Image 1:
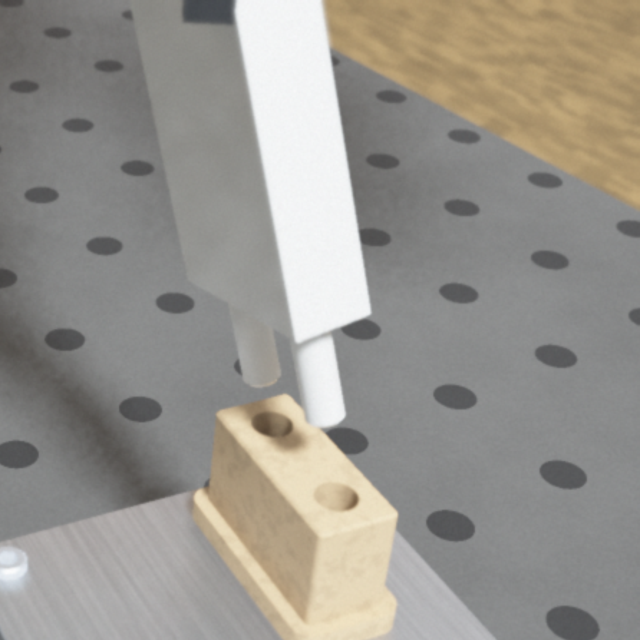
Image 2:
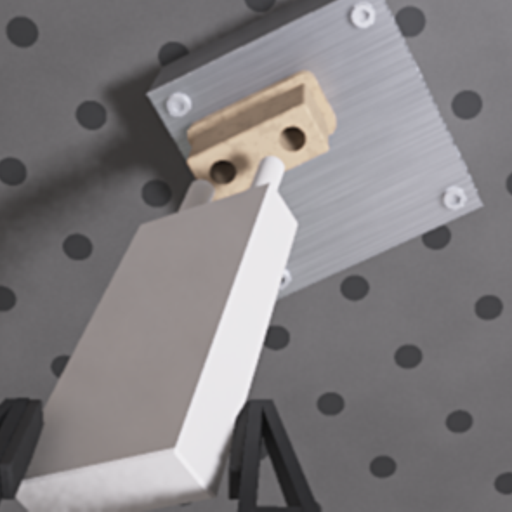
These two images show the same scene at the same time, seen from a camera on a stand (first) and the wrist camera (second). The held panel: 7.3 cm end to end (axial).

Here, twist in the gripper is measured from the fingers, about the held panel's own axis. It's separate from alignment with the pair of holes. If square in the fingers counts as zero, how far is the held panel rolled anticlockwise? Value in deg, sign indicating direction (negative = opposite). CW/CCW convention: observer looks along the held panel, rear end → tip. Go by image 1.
+29

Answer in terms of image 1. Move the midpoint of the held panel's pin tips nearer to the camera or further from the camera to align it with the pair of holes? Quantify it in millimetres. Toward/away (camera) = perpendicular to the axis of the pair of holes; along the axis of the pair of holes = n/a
Nearer, 4 mm

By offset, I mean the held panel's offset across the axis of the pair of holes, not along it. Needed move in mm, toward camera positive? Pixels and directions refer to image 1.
4 mm

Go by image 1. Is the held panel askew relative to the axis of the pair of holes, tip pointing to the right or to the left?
Right

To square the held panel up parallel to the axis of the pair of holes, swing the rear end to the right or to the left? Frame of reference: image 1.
Right

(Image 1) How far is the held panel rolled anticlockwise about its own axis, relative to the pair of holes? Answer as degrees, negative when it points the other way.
0

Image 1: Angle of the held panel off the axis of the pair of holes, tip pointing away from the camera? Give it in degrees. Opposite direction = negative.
-8

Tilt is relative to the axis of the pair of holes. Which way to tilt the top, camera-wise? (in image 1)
Toward the camera.

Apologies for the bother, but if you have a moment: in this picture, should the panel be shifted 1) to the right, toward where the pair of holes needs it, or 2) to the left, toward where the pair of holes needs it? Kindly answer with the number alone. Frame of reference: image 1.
1
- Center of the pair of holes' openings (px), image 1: [303, 459]
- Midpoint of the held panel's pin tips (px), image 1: [293, 399]
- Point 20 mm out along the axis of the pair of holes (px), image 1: [320, 336]
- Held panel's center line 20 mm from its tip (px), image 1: [267, 263]
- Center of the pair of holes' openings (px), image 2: [257, 155]
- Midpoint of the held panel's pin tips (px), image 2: [237, 176]
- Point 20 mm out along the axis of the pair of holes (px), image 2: [251, 193]
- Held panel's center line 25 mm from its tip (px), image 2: [203, 258]
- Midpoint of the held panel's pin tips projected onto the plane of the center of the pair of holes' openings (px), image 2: [239, 163]
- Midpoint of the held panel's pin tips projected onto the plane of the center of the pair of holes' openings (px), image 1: [287, 441]

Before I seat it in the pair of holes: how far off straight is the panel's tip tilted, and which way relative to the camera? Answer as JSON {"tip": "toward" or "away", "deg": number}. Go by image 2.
{"tip": "toward", "deg": 16}

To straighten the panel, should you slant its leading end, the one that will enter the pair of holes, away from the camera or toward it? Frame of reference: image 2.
away
